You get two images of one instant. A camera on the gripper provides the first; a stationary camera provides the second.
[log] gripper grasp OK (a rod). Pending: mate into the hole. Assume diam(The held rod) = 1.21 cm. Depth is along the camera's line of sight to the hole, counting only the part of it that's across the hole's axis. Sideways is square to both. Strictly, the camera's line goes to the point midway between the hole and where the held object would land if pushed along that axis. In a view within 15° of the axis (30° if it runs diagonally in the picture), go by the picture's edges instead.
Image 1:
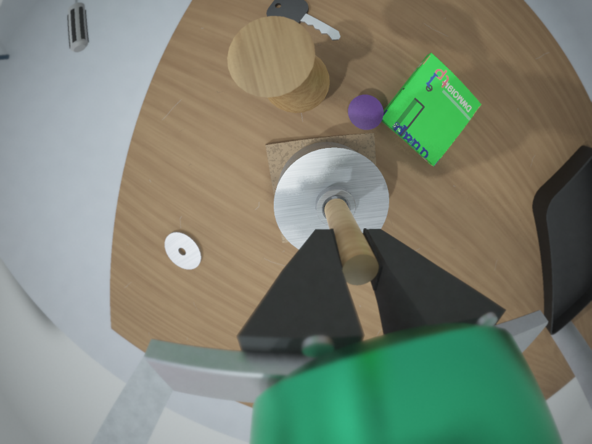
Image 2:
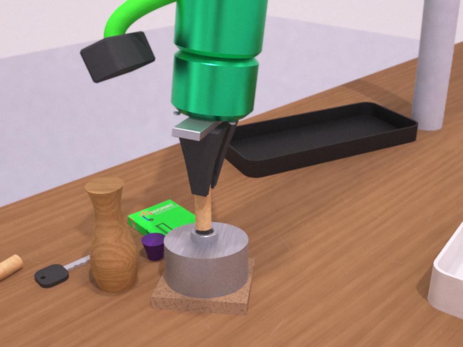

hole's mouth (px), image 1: x=336, y=208
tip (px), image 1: x=336, y=209
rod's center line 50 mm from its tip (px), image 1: x=357, y=263
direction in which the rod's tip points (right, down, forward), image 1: [0.00, -0.40, 0.92]
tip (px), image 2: x=203, y=227
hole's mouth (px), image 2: x=204, y=230
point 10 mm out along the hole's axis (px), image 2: x=204, y=218
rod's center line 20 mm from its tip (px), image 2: x=202, y=203
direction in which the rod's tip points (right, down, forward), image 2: [0.00, 0.95, 0.32]
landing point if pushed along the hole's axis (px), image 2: x=203, y=230
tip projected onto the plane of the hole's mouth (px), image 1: x=335, y=207

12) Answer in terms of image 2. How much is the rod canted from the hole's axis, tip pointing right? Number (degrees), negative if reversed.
0

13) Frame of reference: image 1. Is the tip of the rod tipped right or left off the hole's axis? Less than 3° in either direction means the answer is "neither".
neither

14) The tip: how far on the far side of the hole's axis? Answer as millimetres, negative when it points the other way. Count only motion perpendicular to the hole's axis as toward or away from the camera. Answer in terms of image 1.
-0.8
